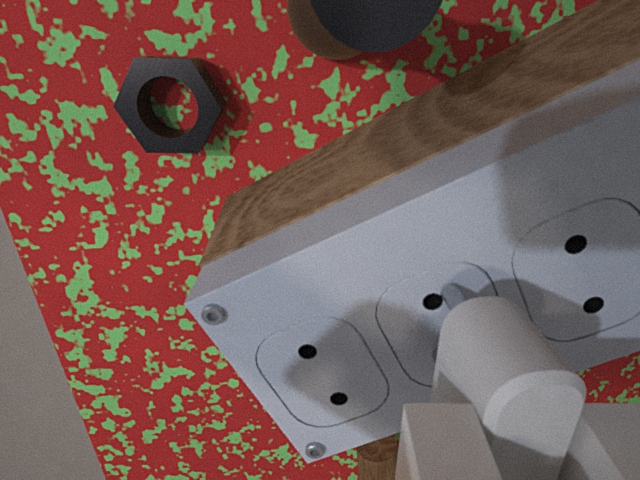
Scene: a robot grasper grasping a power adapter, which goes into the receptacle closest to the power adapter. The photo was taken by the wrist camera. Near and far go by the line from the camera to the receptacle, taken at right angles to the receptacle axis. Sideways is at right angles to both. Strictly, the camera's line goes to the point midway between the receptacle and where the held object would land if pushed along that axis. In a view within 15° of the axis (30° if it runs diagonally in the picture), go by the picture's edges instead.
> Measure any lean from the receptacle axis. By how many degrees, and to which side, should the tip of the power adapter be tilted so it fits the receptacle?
6° to the right
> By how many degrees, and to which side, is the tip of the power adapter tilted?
6° to the left
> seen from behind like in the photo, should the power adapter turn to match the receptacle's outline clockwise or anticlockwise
anticlockwise
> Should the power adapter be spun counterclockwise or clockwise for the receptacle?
Counterclockwise
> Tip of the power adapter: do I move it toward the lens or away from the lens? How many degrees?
Away from the lens, 3°
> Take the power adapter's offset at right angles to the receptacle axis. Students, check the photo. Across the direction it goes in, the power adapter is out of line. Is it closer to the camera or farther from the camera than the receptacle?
Closer
